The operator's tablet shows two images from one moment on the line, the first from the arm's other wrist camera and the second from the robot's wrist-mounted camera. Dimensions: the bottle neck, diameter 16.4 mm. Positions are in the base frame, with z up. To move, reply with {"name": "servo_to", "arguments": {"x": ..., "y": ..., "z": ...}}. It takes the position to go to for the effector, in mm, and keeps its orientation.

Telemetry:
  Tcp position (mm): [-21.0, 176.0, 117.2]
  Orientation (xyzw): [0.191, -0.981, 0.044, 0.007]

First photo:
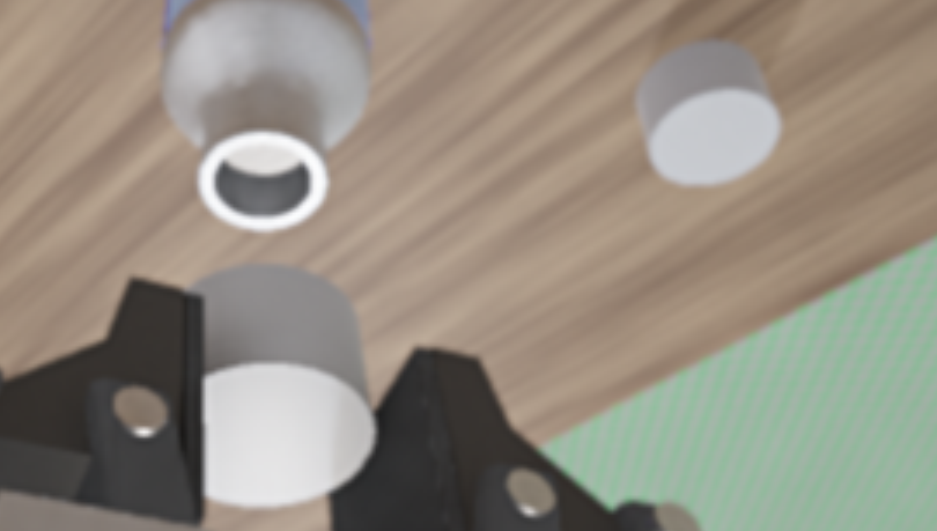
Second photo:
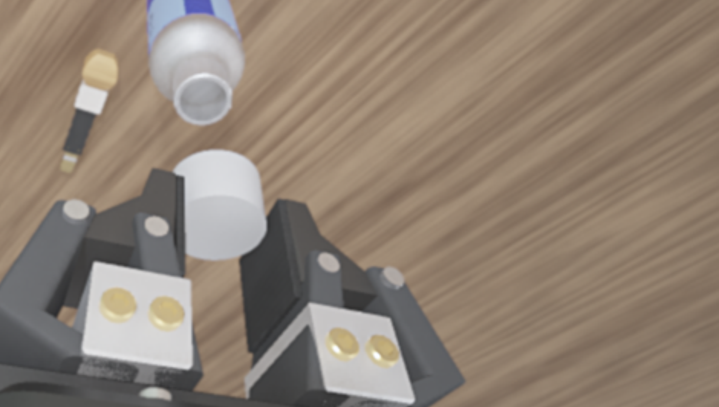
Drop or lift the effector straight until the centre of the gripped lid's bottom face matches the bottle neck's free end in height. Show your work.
Now at [-21.0, 176.0, 117.2]
Move by [0.0, 0.0, -30.6]
x: -21.0 + 0.0 = -21.0
y: 176.0 + 0.0 = 176.0
z: 117.2 - 30.6 = 86.6
=> {"name": "servo_to", "arguments": {"x": -21.0, "y": 176.0, "z": 86.6}}
